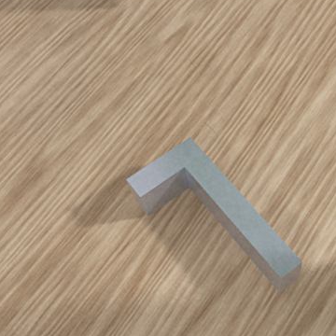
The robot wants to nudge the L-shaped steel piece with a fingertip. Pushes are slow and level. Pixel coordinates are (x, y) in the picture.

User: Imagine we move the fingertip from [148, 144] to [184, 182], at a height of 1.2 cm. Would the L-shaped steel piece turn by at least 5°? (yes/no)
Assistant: no
